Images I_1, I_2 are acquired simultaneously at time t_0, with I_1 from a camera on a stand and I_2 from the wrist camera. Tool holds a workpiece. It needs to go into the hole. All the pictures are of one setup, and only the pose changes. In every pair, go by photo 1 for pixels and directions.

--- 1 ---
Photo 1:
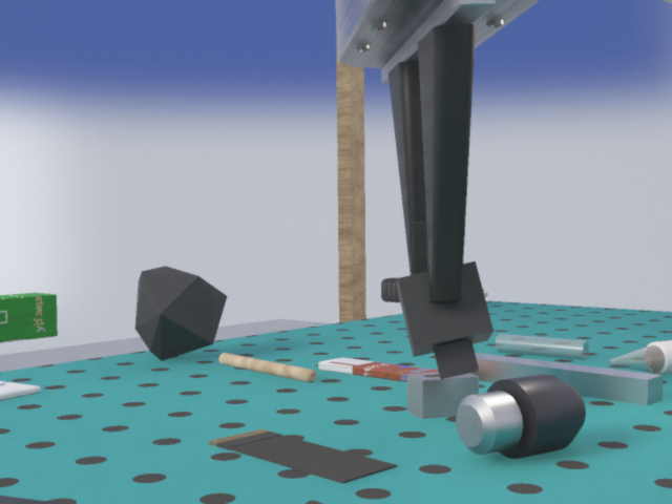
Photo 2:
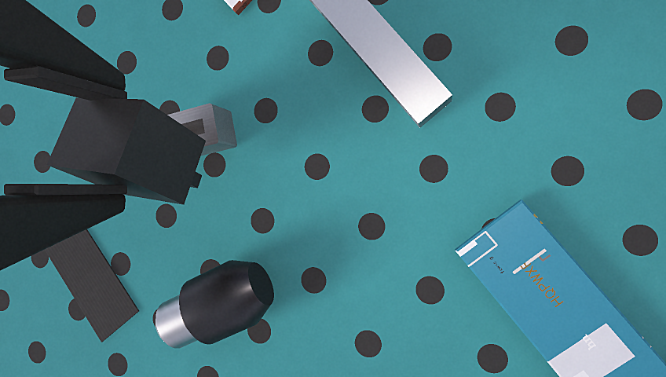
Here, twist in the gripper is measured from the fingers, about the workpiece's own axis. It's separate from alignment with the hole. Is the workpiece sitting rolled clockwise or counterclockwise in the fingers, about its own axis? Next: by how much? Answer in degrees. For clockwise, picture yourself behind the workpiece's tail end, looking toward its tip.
7° clockwise
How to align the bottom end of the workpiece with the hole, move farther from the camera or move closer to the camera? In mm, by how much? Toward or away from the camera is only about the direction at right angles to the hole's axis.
15.0 mm farther
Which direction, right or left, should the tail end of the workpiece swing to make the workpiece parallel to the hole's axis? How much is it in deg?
13° right
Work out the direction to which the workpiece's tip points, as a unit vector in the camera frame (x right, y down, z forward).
[0.20, 0.94, -0.27]

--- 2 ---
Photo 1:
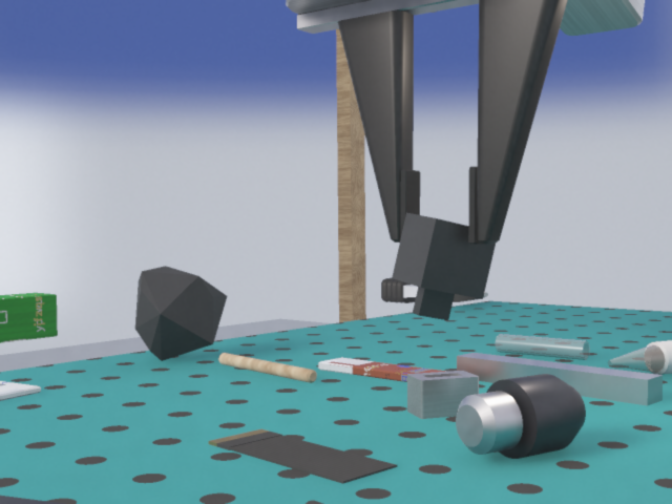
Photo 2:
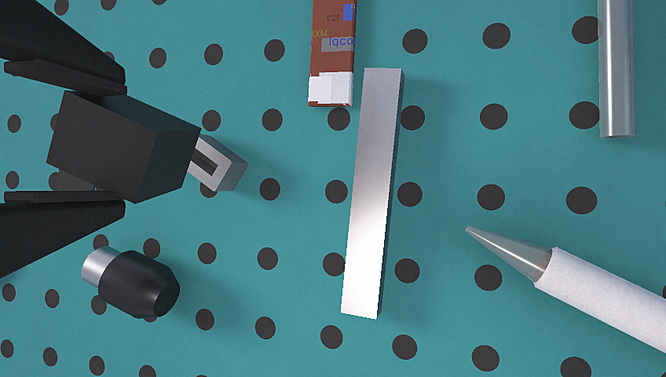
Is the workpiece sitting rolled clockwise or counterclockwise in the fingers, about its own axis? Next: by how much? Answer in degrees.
24° clockwise
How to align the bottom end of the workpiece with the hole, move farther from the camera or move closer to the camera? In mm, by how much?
4.2 mm closer
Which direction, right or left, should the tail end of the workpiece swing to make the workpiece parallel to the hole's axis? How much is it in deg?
13° left
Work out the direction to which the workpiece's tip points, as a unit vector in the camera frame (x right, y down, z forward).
[-0.22, 0.98, 0.04]
